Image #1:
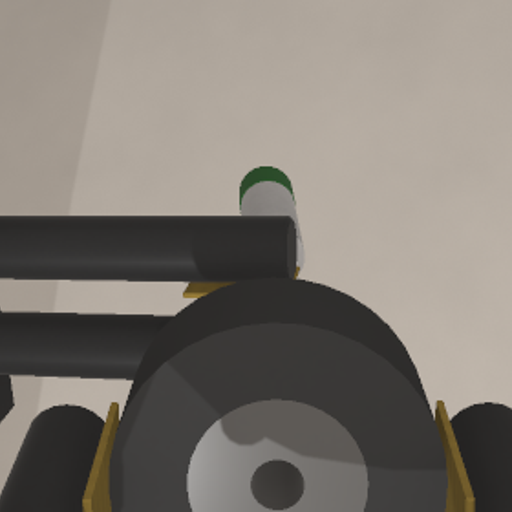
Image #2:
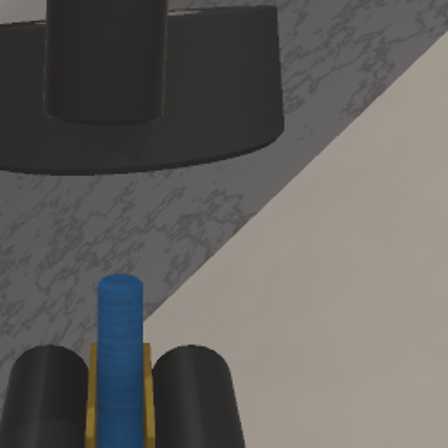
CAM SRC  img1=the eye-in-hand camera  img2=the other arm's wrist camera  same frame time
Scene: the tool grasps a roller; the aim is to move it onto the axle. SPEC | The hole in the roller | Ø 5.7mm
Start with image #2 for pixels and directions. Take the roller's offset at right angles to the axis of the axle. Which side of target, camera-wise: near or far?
Near.
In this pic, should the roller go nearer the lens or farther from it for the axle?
Farther
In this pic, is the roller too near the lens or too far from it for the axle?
Too near
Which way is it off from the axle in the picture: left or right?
Right
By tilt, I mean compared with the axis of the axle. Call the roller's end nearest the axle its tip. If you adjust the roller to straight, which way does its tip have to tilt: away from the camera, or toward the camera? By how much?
Toward the camera, 2.2 degrees
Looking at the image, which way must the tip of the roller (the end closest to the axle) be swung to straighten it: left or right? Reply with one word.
left
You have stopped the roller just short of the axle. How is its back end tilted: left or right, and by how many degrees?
Left, 4.1°
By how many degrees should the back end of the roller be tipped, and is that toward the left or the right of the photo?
4.1°, toward the right.
